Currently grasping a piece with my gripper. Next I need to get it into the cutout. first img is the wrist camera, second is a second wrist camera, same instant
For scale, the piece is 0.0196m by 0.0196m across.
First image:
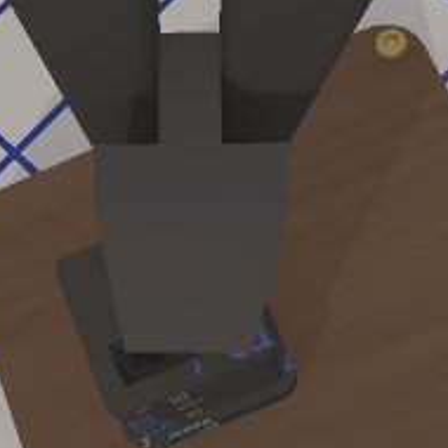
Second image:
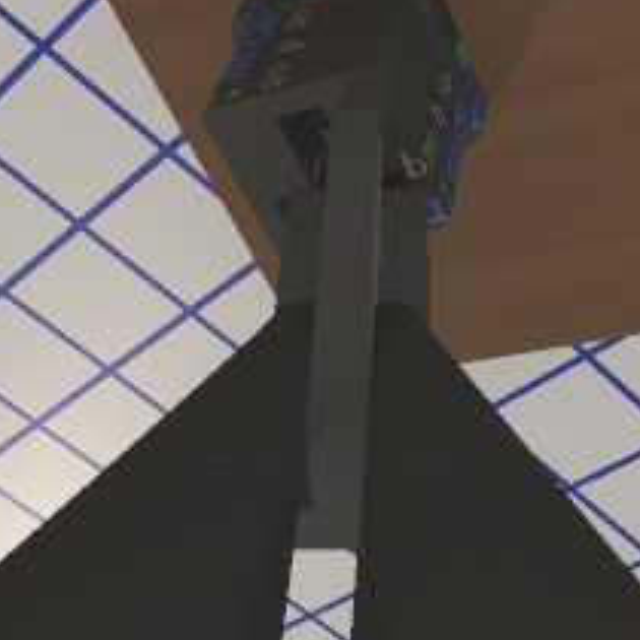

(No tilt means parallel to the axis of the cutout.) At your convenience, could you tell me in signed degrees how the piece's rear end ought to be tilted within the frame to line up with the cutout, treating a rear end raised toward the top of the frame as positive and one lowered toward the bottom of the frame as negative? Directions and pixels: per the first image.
-2.1°
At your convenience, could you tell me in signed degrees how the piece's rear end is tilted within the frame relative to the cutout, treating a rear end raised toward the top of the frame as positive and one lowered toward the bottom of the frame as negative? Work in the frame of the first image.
+2.1°
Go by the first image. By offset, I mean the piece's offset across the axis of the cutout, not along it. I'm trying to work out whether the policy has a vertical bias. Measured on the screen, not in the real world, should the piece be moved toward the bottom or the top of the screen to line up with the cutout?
Bottom
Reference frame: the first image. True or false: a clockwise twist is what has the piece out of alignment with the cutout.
True
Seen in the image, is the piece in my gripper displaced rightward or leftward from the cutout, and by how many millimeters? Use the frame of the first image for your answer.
Rightward, 4.7 mm
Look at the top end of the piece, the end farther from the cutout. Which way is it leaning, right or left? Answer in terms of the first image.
Right
